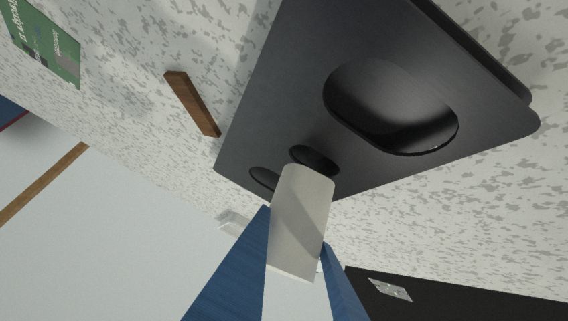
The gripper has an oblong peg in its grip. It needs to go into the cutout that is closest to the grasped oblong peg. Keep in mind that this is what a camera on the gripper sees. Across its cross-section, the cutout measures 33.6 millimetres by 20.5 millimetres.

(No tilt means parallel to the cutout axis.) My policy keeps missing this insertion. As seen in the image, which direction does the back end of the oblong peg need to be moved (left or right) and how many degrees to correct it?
Left, 4.2 degrees
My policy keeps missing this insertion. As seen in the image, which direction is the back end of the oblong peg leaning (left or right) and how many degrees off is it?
Right, 4.2 degrees
